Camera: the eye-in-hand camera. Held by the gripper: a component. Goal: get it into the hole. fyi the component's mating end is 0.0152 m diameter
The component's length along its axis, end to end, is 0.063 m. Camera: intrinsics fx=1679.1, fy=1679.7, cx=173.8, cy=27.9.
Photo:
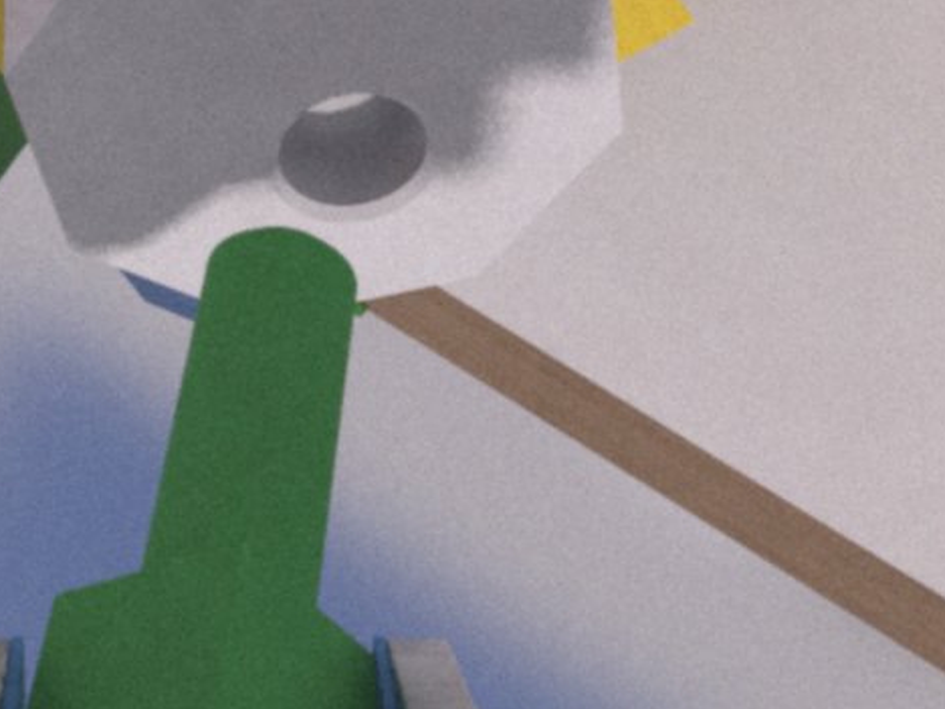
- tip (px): (283, 263)
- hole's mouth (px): (354, 159)
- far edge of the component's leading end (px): (292, 299)
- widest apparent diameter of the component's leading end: 111 px
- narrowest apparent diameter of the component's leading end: 72 px
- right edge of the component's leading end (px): (338, 264)
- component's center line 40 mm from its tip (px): (221, 630)
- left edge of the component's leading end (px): (229, 263)
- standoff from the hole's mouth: 20.3 mm
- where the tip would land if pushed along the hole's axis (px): (261, 130)
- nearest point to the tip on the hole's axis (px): (385, 292)

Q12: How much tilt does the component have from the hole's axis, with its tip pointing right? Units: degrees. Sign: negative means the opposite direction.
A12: +14.8

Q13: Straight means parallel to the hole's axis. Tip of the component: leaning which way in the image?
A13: Right

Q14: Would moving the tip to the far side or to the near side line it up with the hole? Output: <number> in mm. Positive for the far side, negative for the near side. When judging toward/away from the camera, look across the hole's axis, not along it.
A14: +7.0

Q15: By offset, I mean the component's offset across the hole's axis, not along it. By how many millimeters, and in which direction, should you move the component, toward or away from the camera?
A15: 7.0 mm away from the camera

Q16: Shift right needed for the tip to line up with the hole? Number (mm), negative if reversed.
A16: +9.5
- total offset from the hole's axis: 11.8 mm
